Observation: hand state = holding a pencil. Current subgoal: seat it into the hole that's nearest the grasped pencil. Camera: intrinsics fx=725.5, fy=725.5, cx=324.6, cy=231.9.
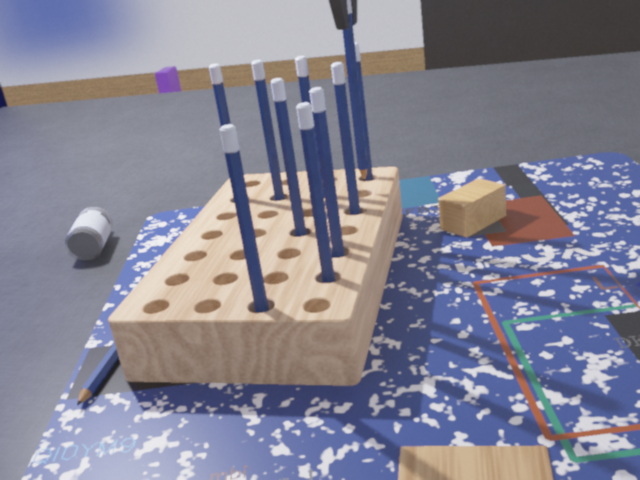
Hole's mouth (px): [362, 193]
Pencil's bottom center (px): [364, 181]
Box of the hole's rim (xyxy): [351, 189, 372, 197]
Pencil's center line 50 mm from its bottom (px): [356, 112]
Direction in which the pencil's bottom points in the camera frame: [0.12, 0.90, 0.41]
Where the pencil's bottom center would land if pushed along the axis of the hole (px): [365, 193]
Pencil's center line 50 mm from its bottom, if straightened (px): [356, 112]
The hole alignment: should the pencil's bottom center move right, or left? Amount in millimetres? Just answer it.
Left, 2.6 mm
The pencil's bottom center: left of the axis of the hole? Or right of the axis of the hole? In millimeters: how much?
Right, 2.6 mm
